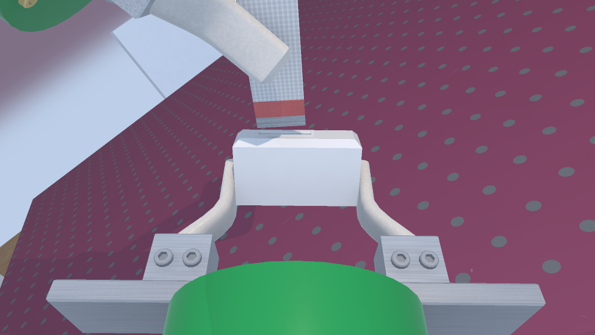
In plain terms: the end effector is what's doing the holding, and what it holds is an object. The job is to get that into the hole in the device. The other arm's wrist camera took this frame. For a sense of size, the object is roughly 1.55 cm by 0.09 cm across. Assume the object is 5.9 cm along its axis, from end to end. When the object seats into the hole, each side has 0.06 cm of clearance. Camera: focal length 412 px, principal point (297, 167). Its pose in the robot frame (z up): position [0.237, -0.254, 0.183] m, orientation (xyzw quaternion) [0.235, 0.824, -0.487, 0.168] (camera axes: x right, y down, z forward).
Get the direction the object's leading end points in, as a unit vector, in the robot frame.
[0.37, -0.32, -0.87]
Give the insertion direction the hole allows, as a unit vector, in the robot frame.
[0.53, 0.00, -0.85]
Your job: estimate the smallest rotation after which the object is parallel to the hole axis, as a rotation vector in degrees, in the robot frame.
[16, -9, 10]
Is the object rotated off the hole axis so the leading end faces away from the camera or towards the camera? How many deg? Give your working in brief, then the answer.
If it were straight, the object would be seen about 71° from end-on
It's seen about 51° from end-on
Its rear end leans 71 - 51 = 20° towards the camera, so its leading end points away from the camera
Final answer: away, 20 degrees
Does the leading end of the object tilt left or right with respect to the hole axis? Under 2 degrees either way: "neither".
right
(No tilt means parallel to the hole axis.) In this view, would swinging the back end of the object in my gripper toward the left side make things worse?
Yes
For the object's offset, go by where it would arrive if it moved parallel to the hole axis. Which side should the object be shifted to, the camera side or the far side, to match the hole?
The far side, 2.2 mm.
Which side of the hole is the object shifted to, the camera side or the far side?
The camera side, 2.2 mm.
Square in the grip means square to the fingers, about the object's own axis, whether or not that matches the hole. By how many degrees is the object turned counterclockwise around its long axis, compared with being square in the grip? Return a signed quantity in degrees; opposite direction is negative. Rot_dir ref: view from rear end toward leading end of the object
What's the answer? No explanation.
0
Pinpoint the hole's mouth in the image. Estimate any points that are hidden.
(285, 133)
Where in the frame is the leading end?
(281, 125)
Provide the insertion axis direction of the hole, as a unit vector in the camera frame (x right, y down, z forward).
[-0.01, 0.91, 0.42]
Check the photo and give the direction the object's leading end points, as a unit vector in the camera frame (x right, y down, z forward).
[0.06, 0.71, 0.71]
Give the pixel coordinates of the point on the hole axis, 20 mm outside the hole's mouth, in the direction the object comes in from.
(284, 72)
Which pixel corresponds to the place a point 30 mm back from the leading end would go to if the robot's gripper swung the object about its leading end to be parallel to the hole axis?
(280, 28)
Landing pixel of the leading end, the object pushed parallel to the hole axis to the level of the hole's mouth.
(281, 135)
